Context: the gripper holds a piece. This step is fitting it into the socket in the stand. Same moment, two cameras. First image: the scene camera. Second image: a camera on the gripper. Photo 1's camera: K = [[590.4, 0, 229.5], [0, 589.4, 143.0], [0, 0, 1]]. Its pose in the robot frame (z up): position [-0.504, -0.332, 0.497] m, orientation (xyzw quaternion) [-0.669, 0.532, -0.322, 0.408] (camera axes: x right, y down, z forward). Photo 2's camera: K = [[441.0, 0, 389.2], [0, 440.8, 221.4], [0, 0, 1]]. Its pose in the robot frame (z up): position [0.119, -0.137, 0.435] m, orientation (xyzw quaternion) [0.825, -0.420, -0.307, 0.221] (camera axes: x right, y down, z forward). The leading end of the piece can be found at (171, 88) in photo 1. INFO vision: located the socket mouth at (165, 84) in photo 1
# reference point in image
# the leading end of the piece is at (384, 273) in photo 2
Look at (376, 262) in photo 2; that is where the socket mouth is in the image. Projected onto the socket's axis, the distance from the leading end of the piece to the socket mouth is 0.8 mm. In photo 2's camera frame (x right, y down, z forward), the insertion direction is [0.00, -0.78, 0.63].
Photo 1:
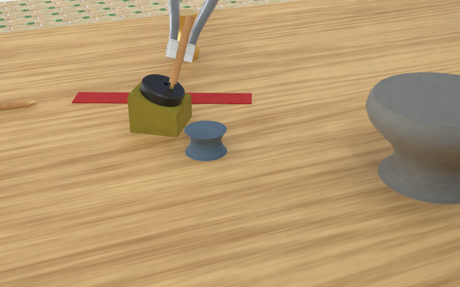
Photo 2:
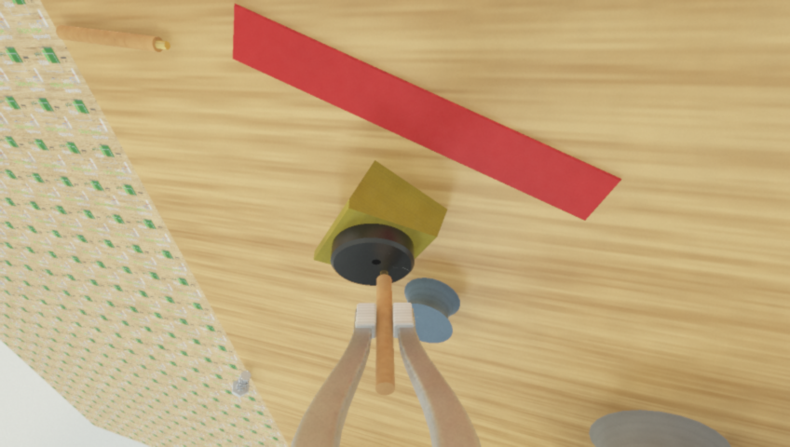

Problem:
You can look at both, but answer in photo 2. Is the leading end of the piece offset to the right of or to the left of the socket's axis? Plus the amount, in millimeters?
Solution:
3.8 mm right

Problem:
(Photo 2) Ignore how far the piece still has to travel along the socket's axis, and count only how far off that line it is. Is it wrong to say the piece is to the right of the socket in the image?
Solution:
No

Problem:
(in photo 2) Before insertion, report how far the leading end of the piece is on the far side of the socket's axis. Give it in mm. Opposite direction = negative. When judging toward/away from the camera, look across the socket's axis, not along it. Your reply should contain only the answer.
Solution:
8.2

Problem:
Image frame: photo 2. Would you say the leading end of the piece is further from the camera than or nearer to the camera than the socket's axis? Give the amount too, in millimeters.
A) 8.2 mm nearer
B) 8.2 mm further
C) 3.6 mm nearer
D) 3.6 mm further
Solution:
B

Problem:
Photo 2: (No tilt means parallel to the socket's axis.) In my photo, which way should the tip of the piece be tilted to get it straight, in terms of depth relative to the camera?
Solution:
Toward the camera

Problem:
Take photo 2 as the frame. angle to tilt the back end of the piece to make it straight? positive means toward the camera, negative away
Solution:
-19°
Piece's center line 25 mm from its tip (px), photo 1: (178, 61)
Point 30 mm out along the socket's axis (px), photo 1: (175, 54)
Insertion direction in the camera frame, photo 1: [-0.35, 0.79, 0.50]
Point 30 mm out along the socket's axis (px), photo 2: (374, 321)
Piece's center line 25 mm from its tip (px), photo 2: (384, 309)
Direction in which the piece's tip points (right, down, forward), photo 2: [-0.02, -0.53, 0.85]
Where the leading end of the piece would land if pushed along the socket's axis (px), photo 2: (384, 271)
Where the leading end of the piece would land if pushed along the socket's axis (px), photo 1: (170, 89)

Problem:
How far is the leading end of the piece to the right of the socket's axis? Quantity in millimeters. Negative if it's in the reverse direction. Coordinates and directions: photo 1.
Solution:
5.8

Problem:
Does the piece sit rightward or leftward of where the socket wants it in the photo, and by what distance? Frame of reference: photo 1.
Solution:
Rightward, 5.8 mm

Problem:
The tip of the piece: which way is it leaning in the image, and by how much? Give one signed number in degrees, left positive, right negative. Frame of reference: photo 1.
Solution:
-4°

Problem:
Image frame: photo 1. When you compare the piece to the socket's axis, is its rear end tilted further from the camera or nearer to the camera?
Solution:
Further
